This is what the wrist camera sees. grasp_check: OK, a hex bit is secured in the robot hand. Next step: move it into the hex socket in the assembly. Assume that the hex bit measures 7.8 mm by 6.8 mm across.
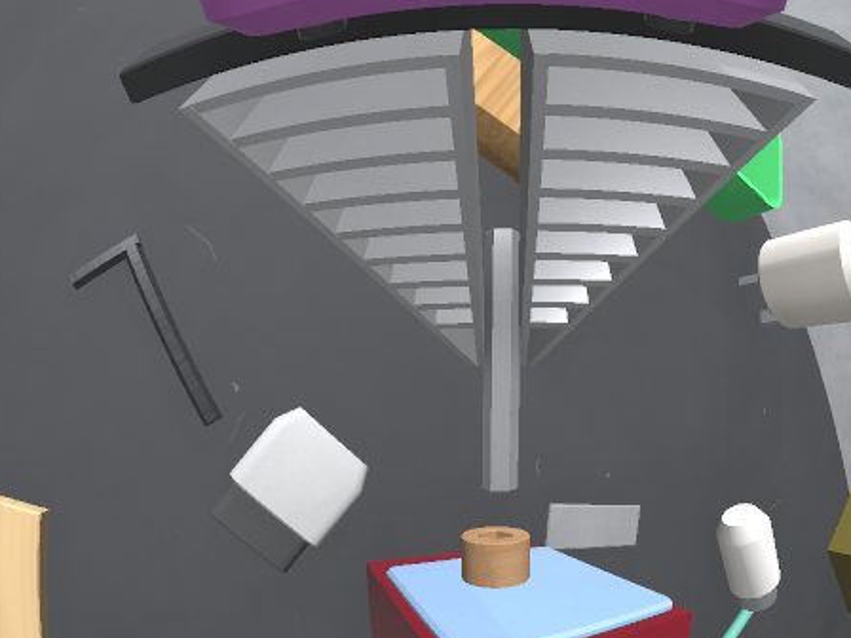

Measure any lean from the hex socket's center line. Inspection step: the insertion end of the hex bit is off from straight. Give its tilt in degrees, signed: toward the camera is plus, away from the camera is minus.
-3°

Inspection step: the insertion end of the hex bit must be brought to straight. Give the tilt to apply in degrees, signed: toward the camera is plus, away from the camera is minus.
3°

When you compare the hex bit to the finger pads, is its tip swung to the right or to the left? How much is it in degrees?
Left, 1°
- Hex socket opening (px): (495, 534)
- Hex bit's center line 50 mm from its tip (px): (502, 262)
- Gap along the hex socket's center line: 10.9 mm
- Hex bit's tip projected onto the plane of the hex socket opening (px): (500, 537)
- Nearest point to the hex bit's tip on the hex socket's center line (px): (494, 487)
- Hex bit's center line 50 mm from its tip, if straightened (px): (497, 266)
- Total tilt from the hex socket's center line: 4°
